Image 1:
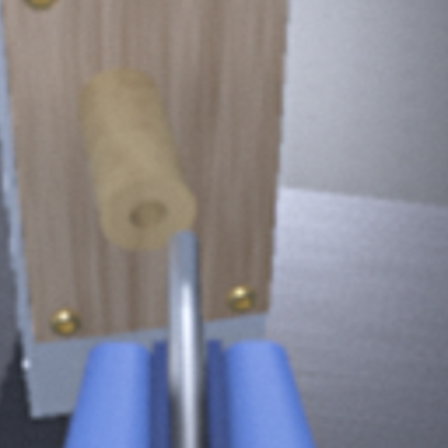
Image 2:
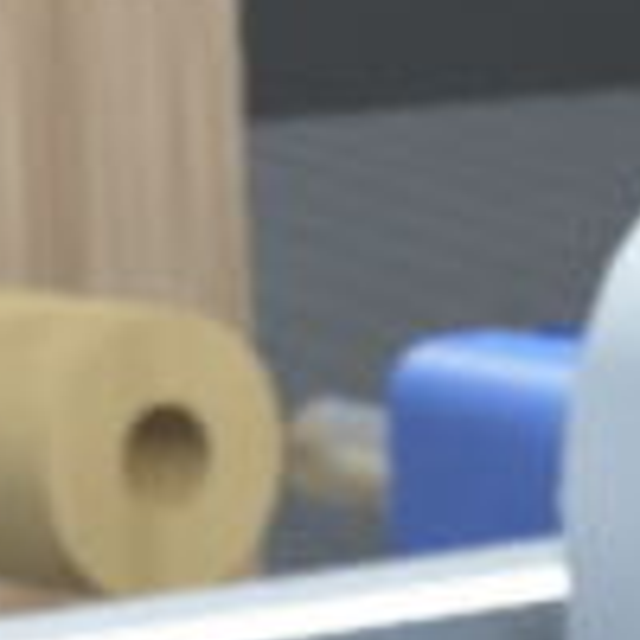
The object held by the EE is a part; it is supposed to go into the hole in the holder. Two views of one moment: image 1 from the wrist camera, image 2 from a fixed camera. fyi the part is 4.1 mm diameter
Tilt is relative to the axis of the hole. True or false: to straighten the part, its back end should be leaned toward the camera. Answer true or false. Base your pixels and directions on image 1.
false
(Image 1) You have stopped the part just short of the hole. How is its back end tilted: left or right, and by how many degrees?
Left, 10°
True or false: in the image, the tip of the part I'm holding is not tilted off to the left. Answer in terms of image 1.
True
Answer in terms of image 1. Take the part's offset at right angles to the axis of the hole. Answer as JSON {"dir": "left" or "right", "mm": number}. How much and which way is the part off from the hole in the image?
{"dir": "right", "mm": 3.2}
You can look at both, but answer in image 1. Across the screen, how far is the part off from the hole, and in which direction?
3.2 mm to the right
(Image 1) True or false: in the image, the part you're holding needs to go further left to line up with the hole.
True
